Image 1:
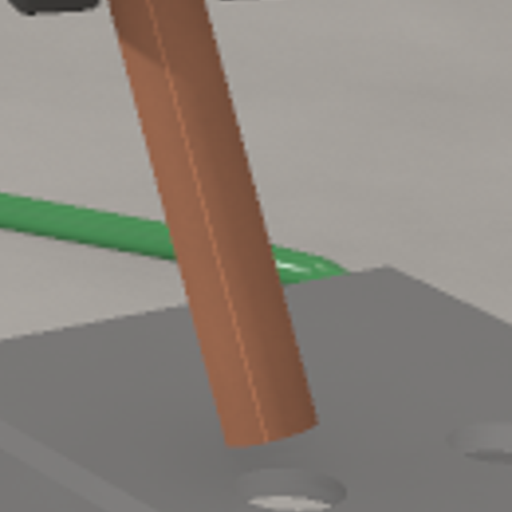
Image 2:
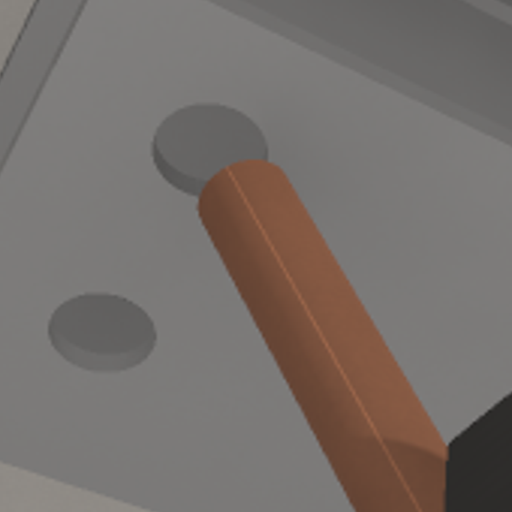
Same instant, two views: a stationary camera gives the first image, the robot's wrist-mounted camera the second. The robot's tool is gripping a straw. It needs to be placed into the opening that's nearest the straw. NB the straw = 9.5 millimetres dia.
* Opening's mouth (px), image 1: [289, 489]
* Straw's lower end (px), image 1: [272, 433]
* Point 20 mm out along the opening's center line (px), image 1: [297, 297]
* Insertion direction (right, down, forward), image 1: [-0.01, 0.98, 0.20]
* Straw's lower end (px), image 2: [244, 199]
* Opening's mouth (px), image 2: [210, 152]
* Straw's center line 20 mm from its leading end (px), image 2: [317, 330]
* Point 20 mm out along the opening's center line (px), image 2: [204, 280]
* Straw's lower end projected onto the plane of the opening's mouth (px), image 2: [244, 173]
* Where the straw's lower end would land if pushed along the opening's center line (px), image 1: [270, 474]
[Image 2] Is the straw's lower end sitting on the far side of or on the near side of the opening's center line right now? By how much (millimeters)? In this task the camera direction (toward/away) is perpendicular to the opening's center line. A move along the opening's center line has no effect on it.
2.3 mm to the far side
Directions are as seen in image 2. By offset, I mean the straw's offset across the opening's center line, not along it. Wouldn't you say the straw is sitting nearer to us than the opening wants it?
No
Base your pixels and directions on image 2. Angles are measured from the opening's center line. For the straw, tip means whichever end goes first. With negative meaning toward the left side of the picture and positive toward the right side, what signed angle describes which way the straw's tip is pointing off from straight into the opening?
-20.4°
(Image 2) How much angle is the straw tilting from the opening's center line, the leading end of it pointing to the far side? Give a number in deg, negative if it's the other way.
-1.2
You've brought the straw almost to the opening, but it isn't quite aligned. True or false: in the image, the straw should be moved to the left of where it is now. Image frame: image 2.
True
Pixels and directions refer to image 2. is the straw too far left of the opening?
no
